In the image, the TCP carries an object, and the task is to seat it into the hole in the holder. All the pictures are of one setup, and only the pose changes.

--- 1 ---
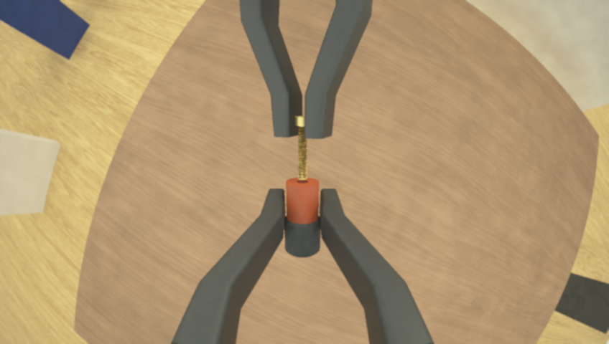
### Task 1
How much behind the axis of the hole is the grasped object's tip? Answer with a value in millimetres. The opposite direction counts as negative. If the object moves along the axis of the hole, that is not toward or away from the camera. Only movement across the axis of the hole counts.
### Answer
0.0
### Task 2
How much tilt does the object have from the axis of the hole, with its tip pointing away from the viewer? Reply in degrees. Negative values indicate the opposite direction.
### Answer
0.0
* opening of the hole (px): (302, 181)

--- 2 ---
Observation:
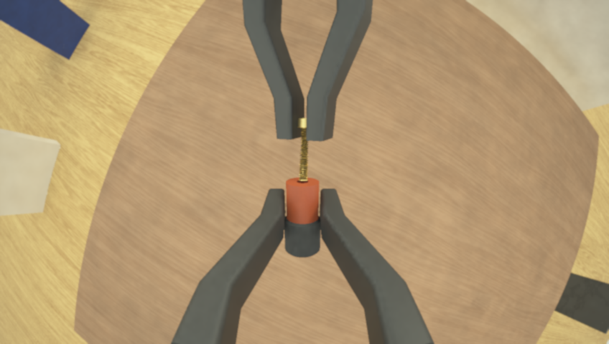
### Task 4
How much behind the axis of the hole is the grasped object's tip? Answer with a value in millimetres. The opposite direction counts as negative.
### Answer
1.3
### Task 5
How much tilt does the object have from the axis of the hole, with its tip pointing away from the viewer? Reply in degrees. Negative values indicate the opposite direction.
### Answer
-7.2
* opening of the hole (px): (302, 181)

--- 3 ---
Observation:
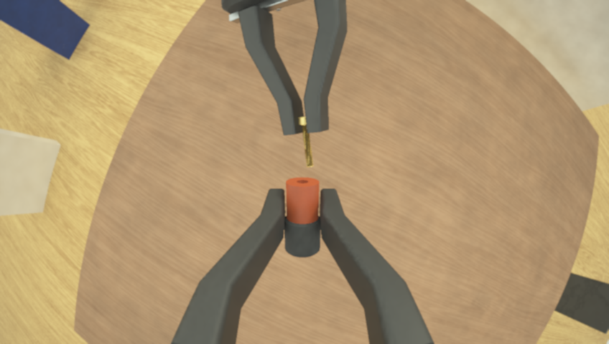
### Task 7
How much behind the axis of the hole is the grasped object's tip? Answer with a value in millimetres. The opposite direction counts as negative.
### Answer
34.5
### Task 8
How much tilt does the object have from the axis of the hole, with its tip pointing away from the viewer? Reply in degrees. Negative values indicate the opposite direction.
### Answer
-2.2
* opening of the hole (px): (302, 181)

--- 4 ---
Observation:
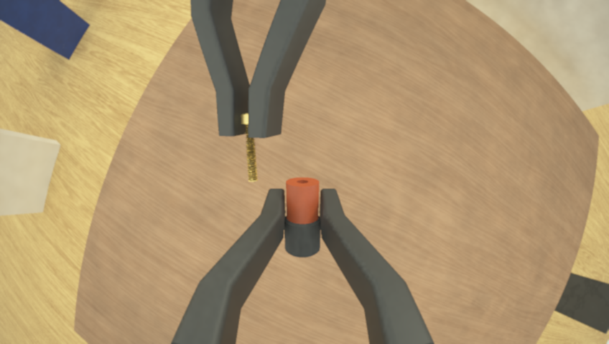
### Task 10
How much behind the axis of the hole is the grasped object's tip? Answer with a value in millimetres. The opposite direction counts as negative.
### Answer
-8.7
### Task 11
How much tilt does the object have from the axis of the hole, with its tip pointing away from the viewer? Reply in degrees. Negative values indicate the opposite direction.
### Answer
-3.2
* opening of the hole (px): (302, 181)

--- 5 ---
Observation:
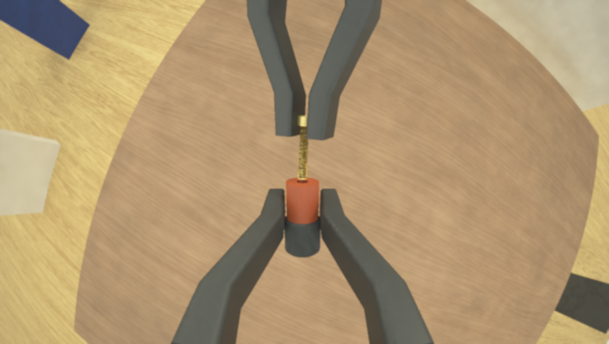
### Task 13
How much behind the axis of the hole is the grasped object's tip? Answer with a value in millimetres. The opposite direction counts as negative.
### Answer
-0.2
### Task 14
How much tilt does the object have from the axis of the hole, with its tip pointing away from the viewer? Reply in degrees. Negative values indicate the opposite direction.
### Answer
1.3
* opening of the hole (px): (302, 181)

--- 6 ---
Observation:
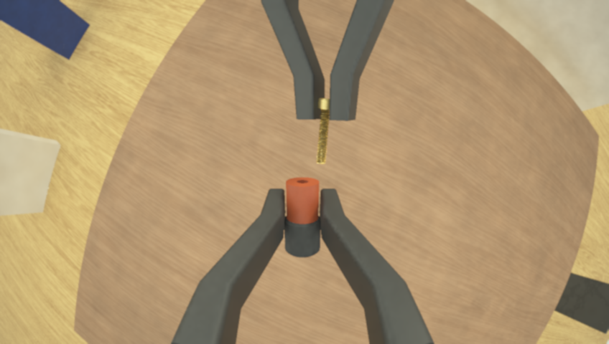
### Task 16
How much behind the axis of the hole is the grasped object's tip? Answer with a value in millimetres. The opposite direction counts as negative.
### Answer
-1.3
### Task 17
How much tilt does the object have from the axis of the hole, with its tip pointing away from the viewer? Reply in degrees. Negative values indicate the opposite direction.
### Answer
5.3
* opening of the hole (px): (302, 181)
